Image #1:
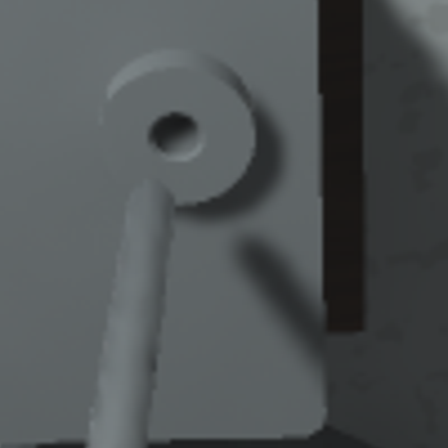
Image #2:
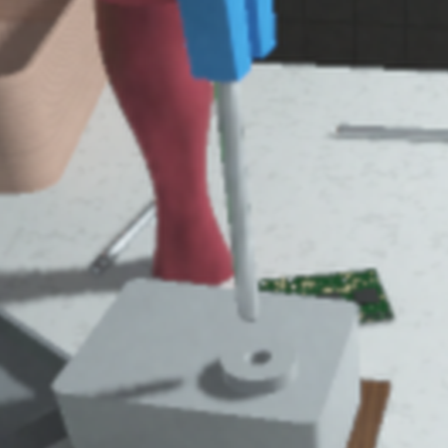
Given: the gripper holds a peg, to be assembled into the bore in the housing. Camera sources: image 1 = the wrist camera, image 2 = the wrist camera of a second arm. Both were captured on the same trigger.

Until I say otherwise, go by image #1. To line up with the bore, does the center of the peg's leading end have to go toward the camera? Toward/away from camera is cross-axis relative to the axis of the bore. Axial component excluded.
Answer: yes

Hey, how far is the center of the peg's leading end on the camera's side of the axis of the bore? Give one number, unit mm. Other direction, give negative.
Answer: -3

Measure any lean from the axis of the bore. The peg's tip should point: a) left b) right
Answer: a

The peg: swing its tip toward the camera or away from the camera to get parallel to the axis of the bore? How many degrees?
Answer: 0 degrees
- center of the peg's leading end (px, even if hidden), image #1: [153, 192]
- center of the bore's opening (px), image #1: [176, 137]
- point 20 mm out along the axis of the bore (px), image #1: [173, 225]
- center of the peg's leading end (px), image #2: [249, 321]
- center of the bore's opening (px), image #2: [258, 357]
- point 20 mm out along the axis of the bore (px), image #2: [251, 291]
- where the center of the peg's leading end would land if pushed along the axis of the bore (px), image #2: [253, 350]
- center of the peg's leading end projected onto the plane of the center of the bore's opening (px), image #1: [156, 153]

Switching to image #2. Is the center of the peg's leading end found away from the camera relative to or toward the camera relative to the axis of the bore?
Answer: away

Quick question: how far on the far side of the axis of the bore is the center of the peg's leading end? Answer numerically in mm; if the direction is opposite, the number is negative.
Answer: +3
